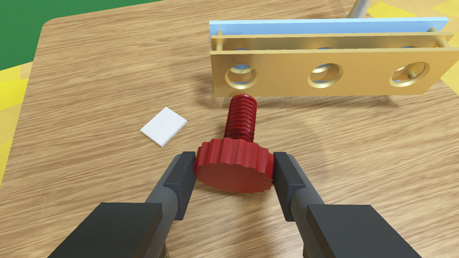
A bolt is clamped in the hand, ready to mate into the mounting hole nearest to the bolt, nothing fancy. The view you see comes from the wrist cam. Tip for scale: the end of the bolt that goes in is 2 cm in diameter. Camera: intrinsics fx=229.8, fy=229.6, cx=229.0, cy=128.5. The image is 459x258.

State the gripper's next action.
Tilt the bolt's tail end 9° right, pivoting on its tip. Move the bolt 0.6 mm left and 6.3 mm toward the camera. Then slide it straight in.
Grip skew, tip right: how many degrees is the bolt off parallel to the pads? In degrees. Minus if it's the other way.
8
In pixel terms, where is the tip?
(243, 102)
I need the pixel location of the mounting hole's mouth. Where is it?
(241, 77)
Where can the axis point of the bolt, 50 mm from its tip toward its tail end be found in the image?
(234, 166)
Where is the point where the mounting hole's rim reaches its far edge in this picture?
(242, 87)
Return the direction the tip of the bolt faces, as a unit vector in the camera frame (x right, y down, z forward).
[0.15, -0.84, 0.53]
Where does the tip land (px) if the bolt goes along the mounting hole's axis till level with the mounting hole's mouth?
(243, 83)
